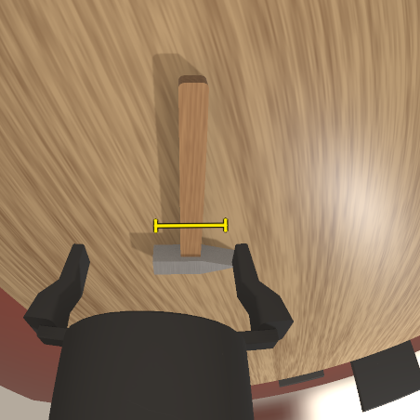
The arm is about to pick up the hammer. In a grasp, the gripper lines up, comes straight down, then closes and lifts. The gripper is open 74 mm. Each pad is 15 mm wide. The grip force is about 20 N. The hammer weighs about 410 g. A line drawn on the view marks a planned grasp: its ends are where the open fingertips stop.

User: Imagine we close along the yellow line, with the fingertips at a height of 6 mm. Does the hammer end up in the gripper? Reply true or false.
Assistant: true
